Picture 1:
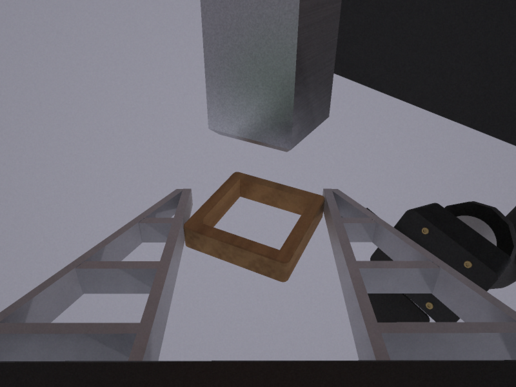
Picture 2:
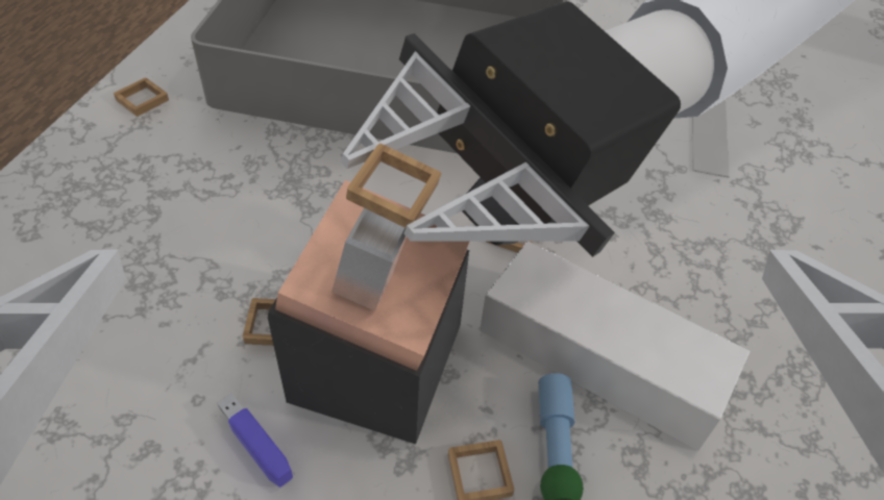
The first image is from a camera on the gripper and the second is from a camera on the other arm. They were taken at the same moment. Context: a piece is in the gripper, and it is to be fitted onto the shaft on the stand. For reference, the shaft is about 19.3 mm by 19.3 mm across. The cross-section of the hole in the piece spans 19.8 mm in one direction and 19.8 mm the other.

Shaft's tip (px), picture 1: [270, 129]
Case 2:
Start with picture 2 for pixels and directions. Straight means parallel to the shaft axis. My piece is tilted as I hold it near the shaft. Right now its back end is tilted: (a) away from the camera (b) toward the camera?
b
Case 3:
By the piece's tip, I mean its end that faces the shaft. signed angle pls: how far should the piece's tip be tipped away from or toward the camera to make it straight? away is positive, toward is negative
-3°
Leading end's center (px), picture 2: [393, 190]
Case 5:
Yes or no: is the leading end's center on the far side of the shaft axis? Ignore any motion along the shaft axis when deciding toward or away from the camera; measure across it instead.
Yes
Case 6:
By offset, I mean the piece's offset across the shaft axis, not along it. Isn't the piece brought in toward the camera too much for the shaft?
No
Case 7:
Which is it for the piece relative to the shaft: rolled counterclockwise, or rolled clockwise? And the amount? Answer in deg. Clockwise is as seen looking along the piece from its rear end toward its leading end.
Clockwise, 5°
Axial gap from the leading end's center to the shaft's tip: 19.1 mm
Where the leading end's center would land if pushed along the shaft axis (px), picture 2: [382, 222]
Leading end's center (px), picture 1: [257, 210]
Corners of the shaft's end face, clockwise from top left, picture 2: [367, 208], [405, 225], [391, 255], [351, 238]
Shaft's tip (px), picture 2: [379, 231]
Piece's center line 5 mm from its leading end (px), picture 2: [395, 181]
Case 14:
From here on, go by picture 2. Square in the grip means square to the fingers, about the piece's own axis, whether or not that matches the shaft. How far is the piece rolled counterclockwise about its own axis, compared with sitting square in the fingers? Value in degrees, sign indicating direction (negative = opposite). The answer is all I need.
26
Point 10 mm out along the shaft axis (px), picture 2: [384, 215]
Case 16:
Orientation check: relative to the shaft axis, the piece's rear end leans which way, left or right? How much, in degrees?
Left, 3°
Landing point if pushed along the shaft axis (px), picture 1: [258, 136]
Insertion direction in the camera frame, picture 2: [-0.26, 0.58, 0.77]
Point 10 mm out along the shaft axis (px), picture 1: [269, 169]
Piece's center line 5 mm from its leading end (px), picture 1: [257, 226]
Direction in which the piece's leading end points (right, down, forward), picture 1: [0.02, -0.81, -0.59]
